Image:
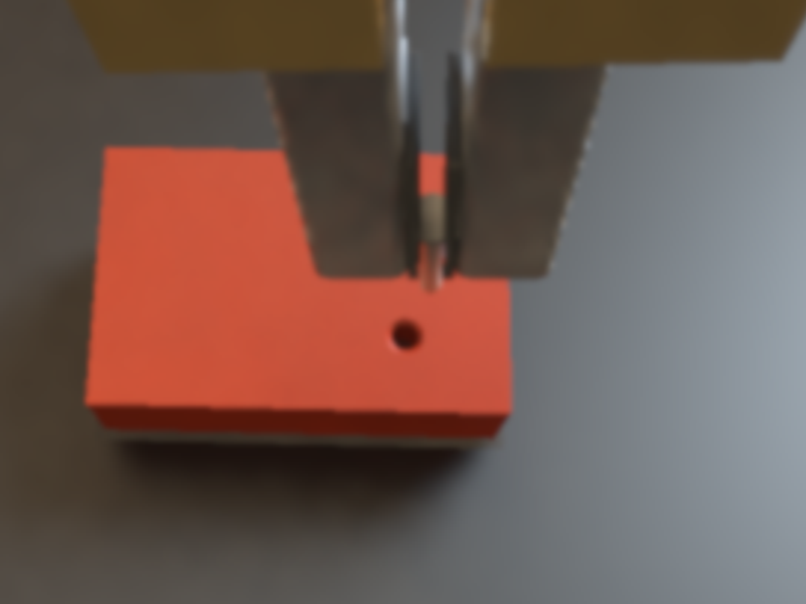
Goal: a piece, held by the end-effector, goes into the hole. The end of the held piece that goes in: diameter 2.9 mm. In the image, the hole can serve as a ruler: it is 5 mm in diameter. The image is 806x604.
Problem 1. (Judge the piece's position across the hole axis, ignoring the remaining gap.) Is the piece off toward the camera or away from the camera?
toward the camera

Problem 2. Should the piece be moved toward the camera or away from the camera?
away from the camera

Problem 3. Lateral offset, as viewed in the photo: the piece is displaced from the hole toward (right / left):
Right

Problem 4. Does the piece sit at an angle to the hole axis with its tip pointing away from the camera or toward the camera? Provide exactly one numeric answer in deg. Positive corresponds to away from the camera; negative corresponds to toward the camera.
+2.2

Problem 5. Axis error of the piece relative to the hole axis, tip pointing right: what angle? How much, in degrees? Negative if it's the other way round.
+5.2
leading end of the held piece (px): [430, 293]
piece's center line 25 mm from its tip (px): [431, 223]
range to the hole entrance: 19.6 cm
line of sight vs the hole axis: 19.0°
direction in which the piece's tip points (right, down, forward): [0.09, 0.24, 0.97]
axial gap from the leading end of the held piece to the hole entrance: 32 mm
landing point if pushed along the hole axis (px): [411, 360]
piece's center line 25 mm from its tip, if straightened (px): [451, 221]
